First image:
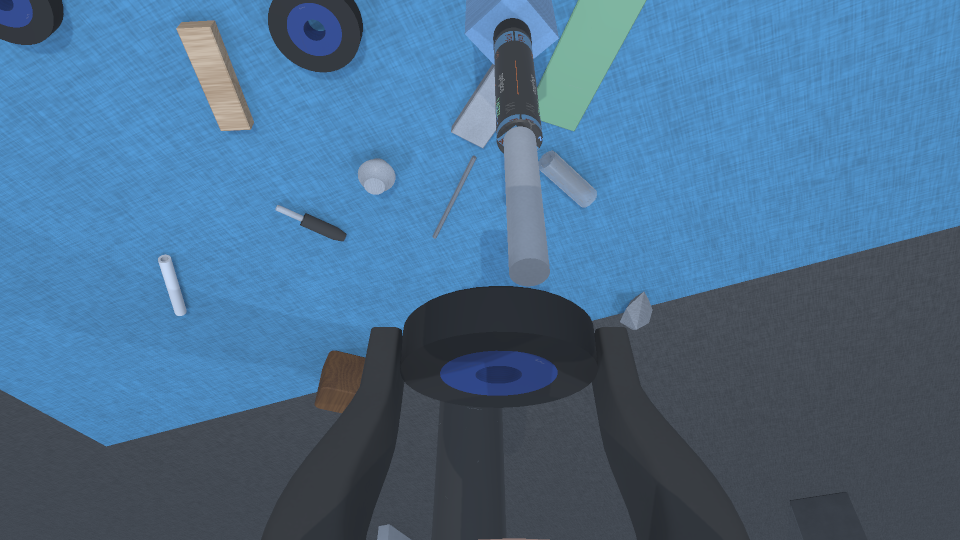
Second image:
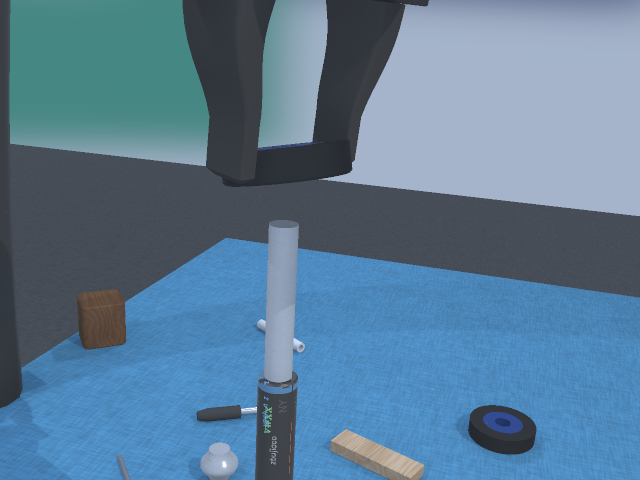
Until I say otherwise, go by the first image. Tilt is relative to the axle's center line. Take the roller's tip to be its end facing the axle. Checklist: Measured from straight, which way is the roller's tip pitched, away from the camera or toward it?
The tip is pitched 12° toward the camera.

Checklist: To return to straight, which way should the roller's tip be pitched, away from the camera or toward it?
The tip should be pitched 12° away from the camera.

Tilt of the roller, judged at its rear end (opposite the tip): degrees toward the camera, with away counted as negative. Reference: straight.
-12°

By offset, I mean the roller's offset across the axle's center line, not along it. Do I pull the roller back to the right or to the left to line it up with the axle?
right

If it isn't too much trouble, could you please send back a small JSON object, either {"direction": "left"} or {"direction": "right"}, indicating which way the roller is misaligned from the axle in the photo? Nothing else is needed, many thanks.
{"direction": "left"}

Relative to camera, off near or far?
Far
